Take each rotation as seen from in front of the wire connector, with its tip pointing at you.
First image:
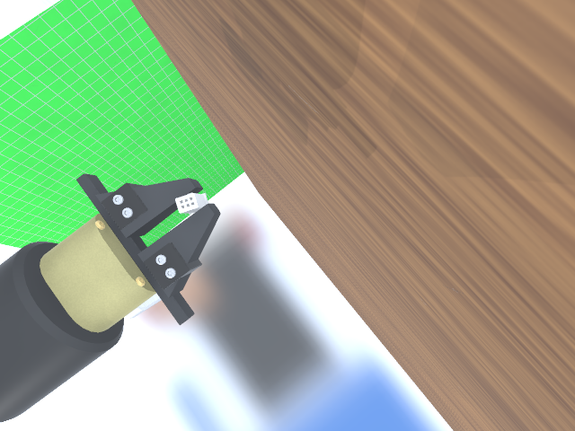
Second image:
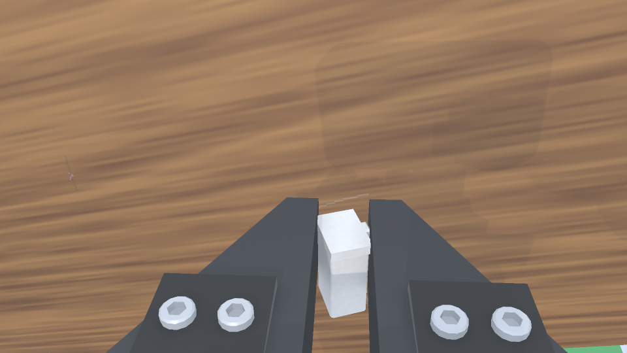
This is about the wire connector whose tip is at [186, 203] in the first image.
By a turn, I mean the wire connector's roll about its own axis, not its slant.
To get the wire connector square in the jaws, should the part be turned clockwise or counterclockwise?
counterclockwise

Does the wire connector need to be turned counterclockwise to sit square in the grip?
yes
